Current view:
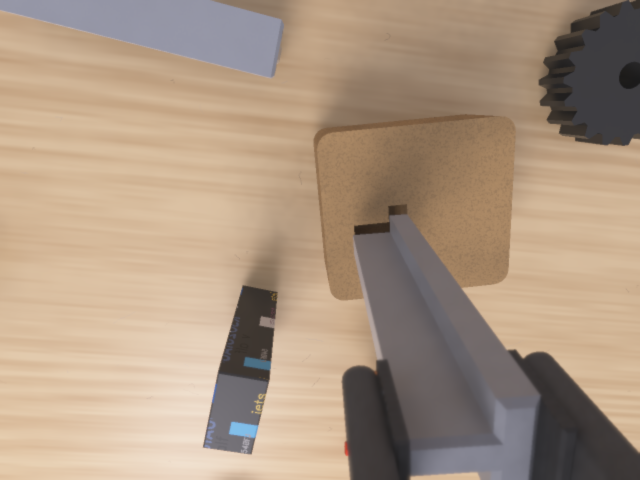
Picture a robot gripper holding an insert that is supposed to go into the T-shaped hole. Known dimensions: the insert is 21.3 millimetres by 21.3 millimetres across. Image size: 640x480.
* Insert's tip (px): (380, 241)
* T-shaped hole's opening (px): (381, 232)
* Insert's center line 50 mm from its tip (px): (404, 299)
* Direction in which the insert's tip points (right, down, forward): [0.00, -0.33, 0.95]
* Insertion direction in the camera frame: [-0.06, -0.31, 0.95]
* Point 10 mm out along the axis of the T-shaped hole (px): (386, 240)
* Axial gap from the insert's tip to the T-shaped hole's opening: 8 mm
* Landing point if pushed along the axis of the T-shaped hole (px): (376, 235)
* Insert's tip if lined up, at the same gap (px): (385, 238)
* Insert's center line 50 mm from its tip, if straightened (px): (413, 295)
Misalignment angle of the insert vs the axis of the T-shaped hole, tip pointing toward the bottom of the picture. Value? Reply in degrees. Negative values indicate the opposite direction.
-1.2
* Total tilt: 3.3°
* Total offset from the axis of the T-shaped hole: 2 mm
